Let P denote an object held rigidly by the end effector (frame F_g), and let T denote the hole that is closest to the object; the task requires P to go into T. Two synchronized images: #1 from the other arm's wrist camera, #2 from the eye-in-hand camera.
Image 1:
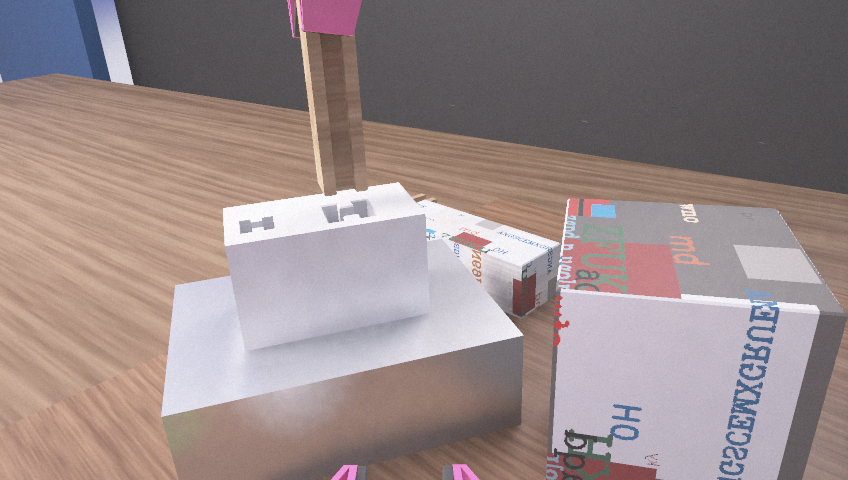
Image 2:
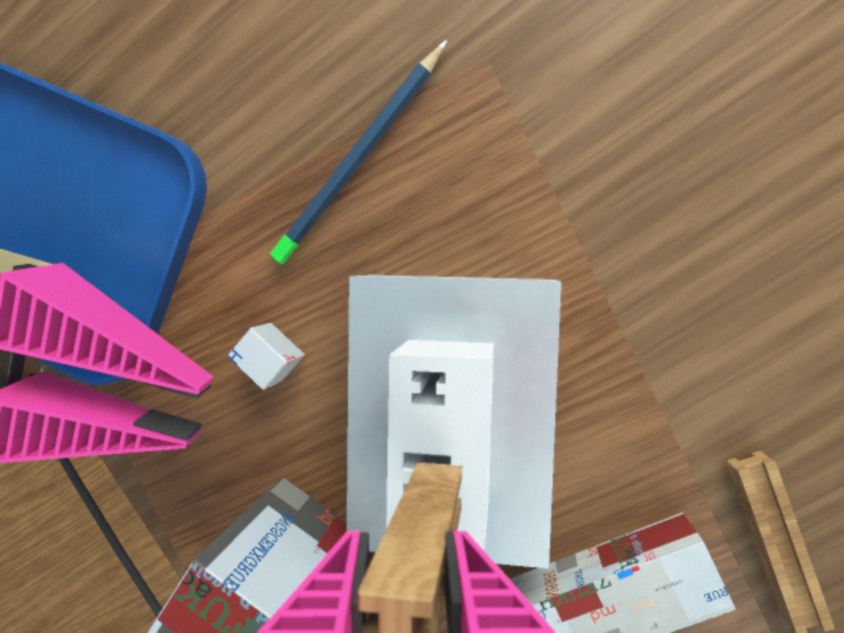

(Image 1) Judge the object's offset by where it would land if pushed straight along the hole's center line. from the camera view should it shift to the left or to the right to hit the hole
to the right
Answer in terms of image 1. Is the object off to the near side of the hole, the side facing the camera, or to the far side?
far
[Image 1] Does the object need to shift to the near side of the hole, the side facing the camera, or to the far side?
near
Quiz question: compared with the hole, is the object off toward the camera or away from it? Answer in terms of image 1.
Away from it
